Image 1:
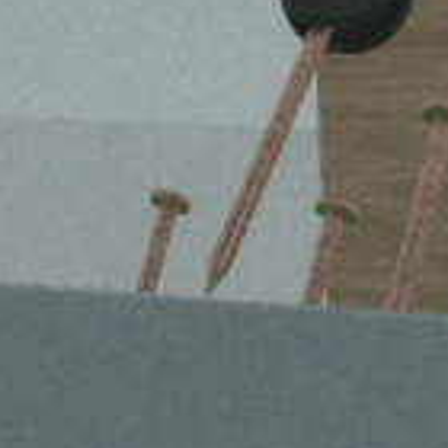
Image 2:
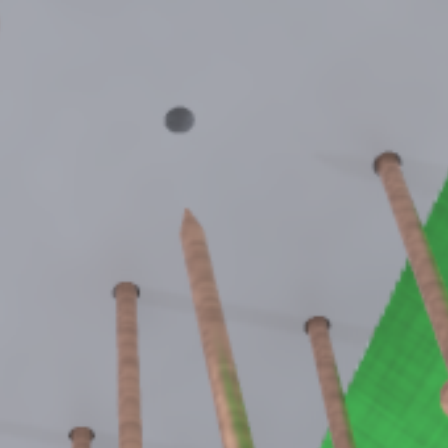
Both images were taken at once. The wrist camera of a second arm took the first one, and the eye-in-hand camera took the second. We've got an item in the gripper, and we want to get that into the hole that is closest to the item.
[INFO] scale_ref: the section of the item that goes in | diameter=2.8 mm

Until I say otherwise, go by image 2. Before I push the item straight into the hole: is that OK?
No. Swing the item's rear end 4.1° to the left and 6.6° nearer to the camera, pivoting on its leading end. Shift the item 1.1 mm nearer to the camera. Then push it straight in.
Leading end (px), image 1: (206, 295)
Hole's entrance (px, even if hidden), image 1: (160, 427)
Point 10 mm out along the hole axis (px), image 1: (182, 352)
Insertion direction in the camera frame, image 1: [-0.25, 0.95, -0.19]
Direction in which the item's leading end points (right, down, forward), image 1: [-0.36, 0.90, -0.24]
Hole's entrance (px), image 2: (179, 120)
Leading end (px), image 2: (186, 209)
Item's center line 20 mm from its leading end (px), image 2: (214, 338)
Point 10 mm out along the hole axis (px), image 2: (184, 163)
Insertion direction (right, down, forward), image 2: [-0.07, -0.58, 0.81]
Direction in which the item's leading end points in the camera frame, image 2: [-0.15, -0.66, 0.73]
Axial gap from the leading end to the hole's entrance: 17.8 mm
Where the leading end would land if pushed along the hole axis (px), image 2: (178, 128)
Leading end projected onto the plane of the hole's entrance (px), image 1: (169, 428)
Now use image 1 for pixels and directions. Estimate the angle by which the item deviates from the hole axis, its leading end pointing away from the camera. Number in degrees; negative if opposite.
-2.5
